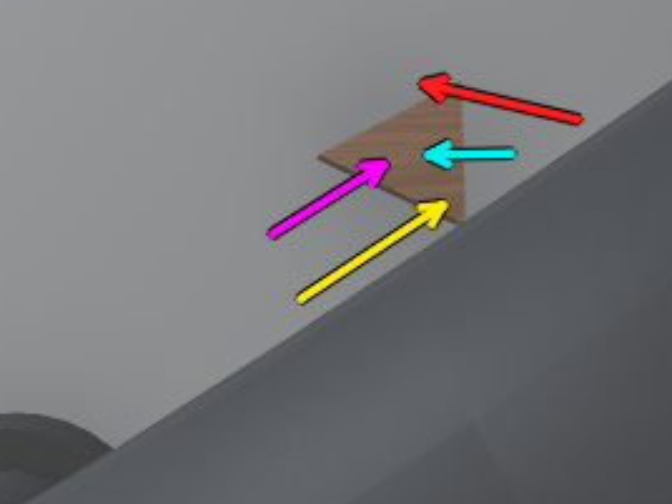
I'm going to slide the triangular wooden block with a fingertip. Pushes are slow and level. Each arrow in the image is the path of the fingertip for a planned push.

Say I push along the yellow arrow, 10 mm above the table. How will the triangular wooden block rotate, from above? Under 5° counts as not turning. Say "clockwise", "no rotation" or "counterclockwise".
counterclockwise
